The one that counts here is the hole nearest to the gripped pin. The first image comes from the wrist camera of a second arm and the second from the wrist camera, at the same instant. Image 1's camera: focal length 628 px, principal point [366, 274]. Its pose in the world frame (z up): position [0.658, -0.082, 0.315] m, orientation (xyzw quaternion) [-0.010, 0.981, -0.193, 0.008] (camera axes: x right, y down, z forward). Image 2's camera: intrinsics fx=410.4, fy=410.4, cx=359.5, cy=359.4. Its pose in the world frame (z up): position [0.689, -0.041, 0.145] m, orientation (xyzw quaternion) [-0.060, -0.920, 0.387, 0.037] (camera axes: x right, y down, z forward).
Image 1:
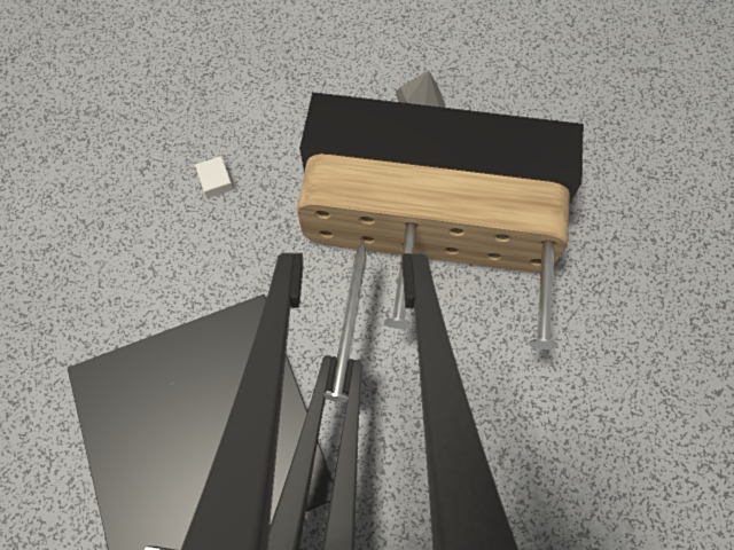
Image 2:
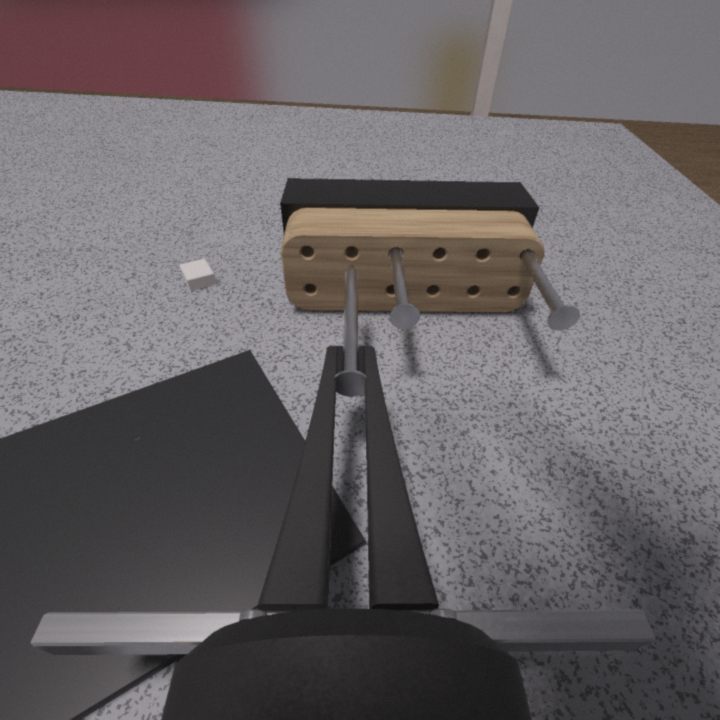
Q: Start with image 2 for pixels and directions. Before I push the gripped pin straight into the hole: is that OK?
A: Yes. It's lined up and straight, so push it straight in.
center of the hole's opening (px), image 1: [366, 220]
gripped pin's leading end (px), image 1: [363, 240]
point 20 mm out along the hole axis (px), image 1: [360, 257]
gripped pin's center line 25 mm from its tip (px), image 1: [355, 287]
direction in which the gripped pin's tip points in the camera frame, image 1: [0.15, -0.92, 0.37]
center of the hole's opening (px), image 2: [351, 253]
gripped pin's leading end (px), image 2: [351, 264]
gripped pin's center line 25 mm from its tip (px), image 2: [351, 295]
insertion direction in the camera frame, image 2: [-0.01, -0.70, 0.72]
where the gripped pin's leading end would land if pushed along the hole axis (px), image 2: [351, 253]
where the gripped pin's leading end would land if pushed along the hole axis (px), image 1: [366, 220]
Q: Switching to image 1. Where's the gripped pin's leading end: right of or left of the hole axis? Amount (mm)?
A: 0 mm
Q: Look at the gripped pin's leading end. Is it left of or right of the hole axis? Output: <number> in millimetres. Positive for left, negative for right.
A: 0
